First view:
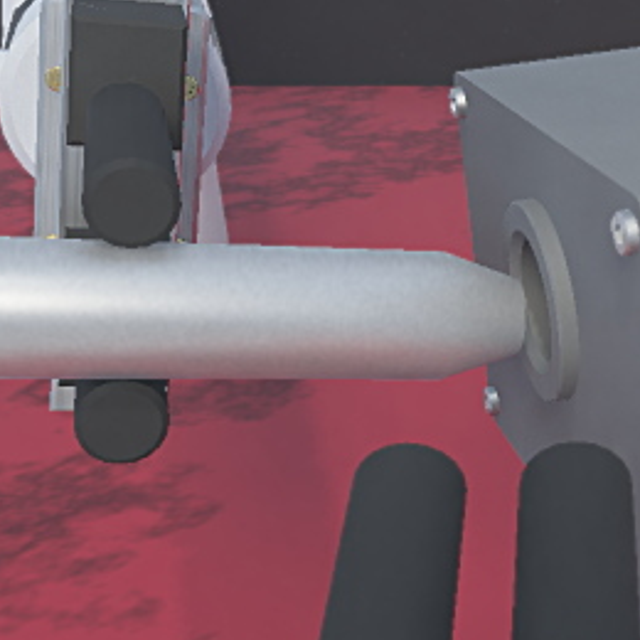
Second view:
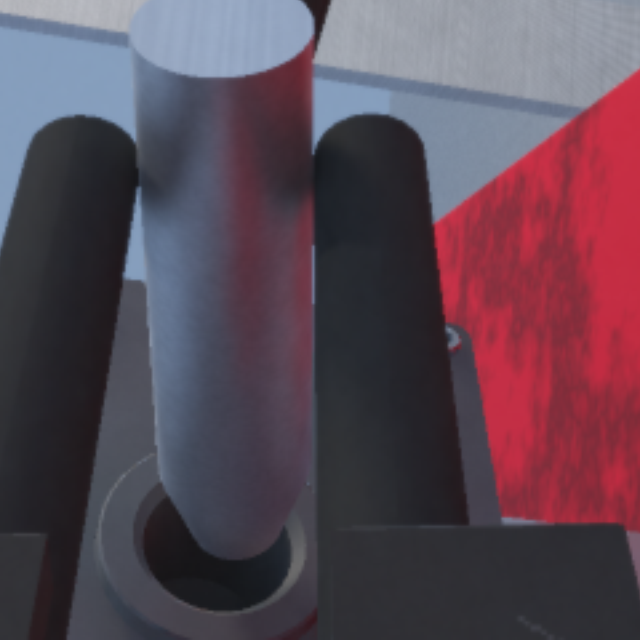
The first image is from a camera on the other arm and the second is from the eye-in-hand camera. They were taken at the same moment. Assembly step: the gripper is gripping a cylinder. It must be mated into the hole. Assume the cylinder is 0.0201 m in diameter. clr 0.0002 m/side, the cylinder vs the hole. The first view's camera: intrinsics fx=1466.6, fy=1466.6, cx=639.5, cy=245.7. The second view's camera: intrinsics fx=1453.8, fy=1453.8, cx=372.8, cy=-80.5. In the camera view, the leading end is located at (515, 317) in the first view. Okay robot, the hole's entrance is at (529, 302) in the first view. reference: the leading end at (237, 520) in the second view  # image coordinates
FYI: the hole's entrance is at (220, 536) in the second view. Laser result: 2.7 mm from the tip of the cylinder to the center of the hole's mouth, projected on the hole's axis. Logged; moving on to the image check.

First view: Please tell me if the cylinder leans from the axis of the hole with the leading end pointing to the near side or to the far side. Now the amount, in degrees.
Far side, 4°
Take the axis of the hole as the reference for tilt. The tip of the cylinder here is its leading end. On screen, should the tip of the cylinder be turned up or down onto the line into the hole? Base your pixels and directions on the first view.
up
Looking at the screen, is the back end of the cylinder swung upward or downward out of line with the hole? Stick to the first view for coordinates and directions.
upward
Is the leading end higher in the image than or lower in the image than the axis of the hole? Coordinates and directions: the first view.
Lower
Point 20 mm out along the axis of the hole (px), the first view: (406, 325)
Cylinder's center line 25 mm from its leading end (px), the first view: (358, 314)
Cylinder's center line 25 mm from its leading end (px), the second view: (233, 385)
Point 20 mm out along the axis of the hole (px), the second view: (248, 431)
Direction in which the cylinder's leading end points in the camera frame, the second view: [-0.02, 0.88, 0.47]
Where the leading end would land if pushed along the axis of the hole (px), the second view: (233, 534)
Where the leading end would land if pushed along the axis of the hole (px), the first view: (531, 313)
